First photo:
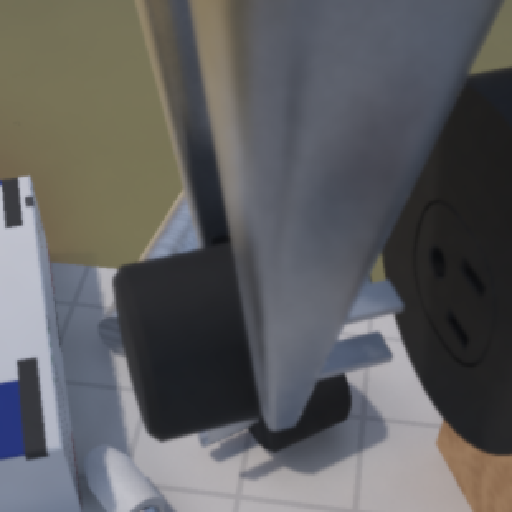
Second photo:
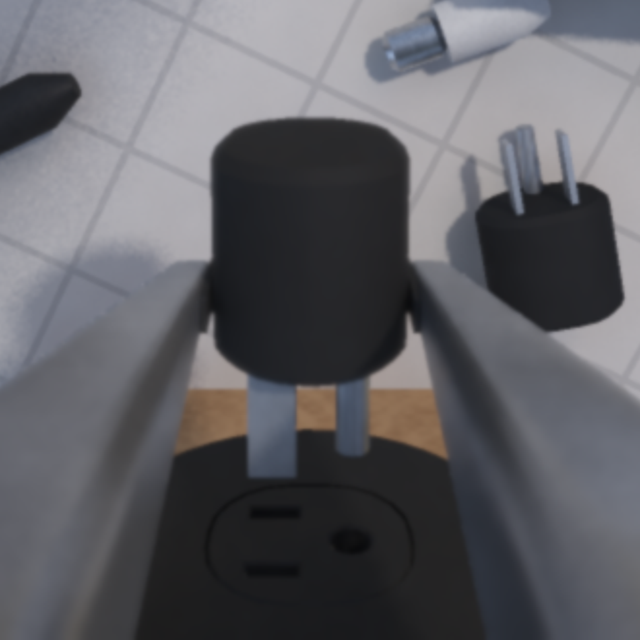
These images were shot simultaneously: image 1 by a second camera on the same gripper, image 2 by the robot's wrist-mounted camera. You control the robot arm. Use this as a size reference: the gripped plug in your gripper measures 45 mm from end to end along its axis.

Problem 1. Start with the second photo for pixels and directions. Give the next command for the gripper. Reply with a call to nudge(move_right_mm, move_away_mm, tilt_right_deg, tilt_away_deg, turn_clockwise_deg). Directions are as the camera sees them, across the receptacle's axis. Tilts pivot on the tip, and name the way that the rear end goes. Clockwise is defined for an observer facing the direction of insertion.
nudge(-0.1, 0.0, 0, 0, 0)
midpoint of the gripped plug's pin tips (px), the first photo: (380, 300)
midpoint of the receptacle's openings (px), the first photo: (451, 284)
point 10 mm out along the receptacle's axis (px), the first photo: (399, 296)
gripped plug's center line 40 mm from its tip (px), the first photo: (158, 351)
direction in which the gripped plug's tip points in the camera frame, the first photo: [0.95, -0.23, 0.19]
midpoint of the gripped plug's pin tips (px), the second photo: (310, 450)
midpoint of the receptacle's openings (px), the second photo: (309, 539)
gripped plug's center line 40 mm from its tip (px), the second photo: (310, 173)
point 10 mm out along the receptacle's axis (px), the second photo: (309, 474)
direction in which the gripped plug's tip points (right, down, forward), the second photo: [0.00, 0.99, 0.16]
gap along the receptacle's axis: 13.7 mm
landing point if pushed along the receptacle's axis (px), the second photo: (310, 539)
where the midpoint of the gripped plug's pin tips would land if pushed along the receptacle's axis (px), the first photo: (451, 284)
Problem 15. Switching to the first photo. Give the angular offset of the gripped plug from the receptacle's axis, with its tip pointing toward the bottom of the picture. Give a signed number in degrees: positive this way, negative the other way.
0
